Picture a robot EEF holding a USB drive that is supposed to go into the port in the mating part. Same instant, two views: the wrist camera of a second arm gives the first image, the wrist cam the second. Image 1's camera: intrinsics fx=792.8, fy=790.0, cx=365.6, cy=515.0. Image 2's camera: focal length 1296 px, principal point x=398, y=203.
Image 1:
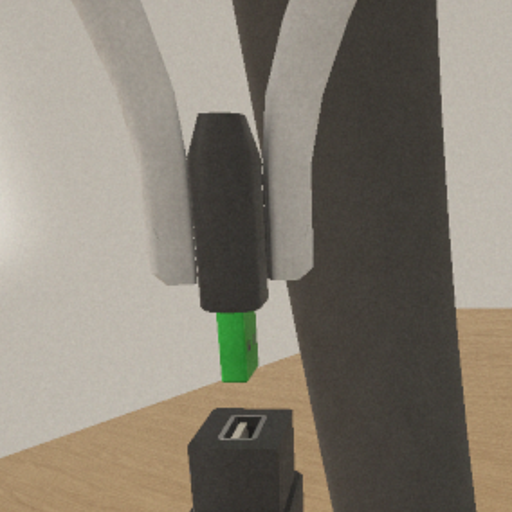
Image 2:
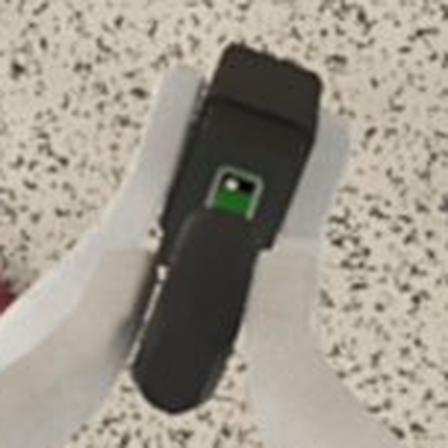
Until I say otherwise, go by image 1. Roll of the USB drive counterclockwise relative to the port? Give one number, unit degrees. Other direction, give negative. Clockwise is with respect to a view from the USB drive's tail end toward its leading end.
0
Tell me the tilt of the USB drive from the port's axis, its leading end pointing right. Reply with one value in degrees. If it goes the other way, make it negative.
1
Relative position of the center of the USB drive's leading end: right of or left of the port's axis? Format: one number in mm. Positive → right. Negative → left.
0.2
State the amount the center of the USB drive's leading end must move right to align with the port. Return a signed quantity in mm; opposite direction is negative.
-0.2
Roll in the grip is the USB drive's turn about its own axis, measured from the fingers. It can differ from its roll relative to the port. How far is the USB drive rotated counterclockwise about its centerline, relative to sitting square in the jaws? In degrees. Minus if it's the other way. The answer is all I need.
-21
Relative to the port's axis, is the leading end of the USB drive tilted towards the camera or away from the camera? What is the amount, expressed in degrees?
1° towards
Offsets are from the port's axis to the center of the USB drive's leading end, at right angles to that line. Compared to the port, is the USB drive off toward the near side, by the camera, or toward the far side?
Toward the far side, 1.9 mm.
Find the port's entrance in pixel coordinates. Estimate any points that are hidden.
x=243, y=427
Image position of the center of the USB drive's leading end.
x=241, y=374
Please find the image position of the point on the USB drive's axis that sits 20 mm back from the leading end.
x=232, y=256
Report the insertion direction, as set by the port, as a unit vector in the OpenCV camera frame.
[0.00, 0.91, 0.42]
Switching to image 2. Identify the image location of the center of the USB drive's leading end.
x=222, y=227
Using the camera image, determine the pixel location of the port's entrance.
x=226, y=214
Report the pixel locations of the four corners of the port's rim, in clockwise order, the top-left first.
x=224, y=171, x=257, y=183, x=228, y=256, x=196, y=245
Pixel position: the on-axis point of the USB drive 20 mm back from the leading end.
x=203, y=290
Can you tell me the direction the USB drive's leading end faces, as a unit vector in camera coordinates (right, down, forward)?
[-0.01, -0.36, 0.93]
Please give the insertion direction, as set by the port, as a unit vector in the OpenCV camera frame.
[-0.01, -0.37, 0.93]
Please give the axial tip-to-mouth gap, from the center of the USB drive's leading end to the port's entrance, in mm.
9.1
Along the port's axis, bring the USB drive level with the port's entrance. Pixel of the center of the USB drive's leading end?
x=229, y=202
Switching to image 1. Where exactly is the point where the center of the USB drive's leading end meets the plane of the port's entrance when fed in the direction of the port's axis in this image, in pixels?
x=244, y=423
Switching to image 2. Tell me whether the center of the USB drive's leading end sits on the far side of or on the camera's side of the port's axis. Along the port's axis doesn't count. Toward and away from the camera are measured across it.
camera's side
